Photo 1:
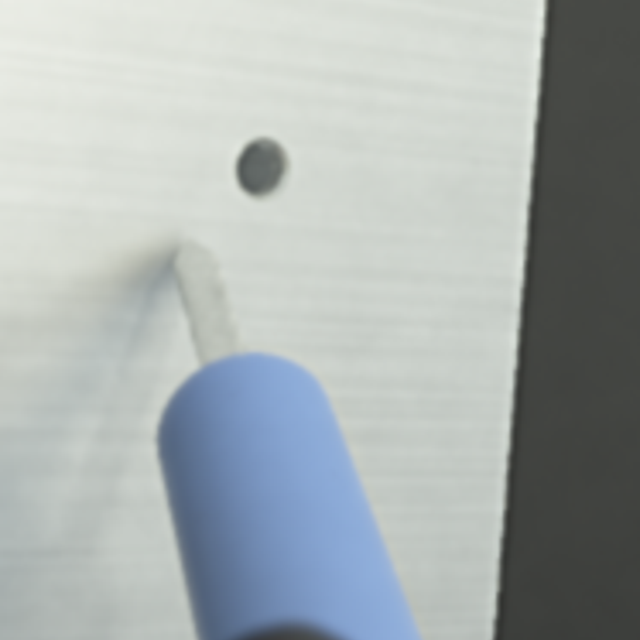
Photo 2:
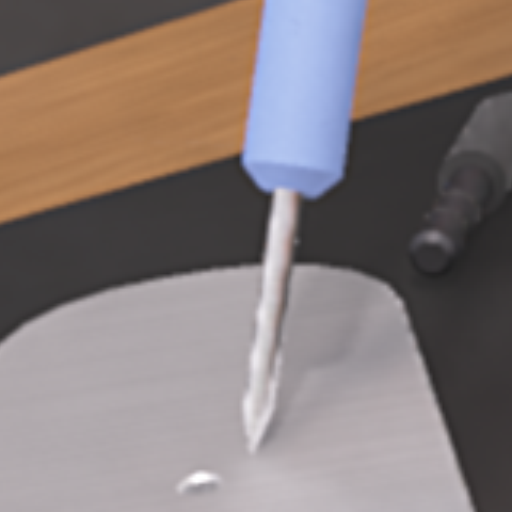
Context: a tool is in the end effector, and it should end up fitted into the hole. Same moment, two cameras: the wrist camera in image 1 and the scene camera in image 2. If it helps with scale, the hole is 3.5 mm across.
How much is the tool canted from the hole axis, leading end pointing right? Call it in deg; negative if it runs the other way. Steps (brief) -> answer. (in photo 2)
Leading end at (251, 452)
30 mm back along its center line: (297, 133)
If it were straight, that would be at (199, 143)
The difference has a component of 102.5 px right
At about 11.02 px/mm, that's 102.5 / 11.02 = 9.3 mm
Its rear end leans asin(9.3 / 30) = 18° that way, so its leading end points left
Answer: -18
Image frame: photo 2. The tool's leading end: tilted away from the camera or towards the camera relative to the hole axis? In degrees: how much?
towards, 22 deg
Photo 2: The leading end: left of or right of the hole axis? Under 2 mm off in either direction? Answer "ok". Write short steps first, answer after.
Leading end at (251, 452), hole at (200, 484)
Gap along the axis ≈ 0.2 mm
Pushed straight in, it lands at (252, 454)
Its miss has a component of 55.9 px right
Scale that way ≈ 10.83 px/mm
Offset = 55.9 / 10.83 = 5.2 mm
Answer: right
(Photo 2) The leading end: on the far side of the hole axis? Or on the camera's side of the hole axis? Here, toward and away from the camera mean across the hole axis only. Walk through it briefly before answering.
Photo 2: leading end at (251, 452), hole at (200, 484)
Photo 1: leading end at (188, 240), hole at (262, 169)
Let g be the gap along the axis, d the offset away from photo 2's camera, and s the offset to the right in photo 2
s ≈ 5.2 mm
In photo 2 it looks 2.2 mm out along the axis: 0.92 g + 0.4 d - 0.01 s = 2.2
In photo 1 it looks 4.7 mm across the axis (down is positive): 1.0 d - 0.03 s = 4.7
Solving: g = 0.3 mm, d = 4.9 mm
Answer: far side
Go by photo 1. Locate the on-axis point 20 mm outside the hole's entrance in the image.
(434, 176)
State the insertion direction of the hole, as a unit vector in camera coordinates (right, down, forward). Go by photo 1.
[-0.62, 0.05, 0.79]
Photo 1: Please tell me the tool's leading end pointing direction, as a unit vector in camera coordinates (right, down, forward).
[-0.28, -0.28, 0.92]
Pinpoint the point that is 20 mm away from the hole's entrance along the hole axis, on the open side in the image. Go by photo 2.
(163, 279)
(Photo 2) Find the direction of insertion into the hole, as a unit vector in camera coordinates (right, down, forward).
[0.14, 0.91, 0.40]
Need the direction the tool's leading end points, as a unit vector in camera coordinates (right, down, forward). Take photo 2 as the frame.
[-0.14, 0.99, 0.01]
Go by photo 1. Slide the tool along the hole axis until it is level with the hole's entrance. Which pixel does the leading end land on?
(186, 240)
